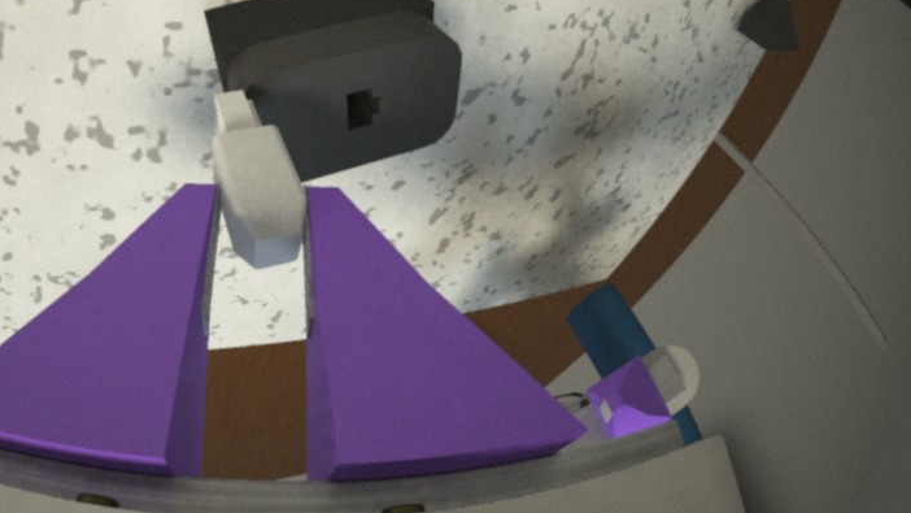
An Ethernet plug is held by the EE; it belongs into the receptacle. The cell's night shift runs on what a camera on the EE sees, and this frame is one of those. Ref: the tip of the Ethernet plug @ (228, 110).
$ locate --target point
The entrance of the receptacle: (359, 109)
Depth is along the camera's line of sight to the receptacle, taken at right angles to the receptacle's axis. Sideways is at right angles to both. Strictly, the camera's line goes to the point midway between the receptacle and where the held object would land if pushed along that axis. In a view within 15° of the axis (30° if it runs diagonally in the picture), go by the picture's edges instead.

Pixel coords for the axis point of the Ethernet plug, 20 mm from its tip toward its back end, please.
(249, 171)
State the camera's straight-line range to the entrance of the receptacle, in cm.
13.3 cm
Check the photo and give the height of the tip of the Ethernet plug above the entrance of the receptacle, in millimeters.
3.1 mm
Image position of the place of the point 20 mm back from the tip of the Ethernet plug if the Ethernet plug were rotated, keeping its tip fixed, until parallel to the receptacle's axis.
(245, 162)
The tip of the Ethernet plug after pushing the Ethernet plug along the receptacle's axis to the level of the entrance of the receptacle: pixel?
(226, 103)
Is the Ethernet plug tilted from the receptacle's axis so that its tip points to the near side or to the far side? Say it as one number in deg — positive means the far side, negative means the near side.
-8
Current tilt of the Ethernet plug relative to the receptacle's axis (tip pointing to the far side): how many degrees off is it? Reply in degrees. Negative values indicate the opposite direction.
-8
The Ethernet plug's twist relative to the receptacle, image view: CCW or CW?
CW
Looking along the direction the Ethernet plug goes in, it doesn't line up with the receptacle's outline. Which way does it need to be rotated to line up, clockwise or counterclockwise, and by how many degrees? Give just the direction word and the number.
counterclockwise 10
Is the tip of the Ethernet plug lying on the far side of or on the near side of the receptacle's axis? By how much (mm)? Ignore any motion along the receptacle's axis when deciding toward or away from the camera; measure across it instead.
Near side, 22.2 mm
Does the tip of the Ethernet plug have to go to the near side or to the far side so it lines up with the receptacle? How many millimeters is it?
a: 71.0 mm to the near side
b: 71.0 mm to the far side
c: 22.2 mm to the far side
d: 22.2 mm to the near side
c
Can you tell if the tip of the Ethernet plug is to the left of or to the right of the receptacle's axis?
Left
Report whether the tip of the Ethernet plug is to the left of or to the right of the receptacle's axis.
Left
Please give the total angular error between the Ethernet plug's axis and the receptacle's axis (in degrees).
8 deg
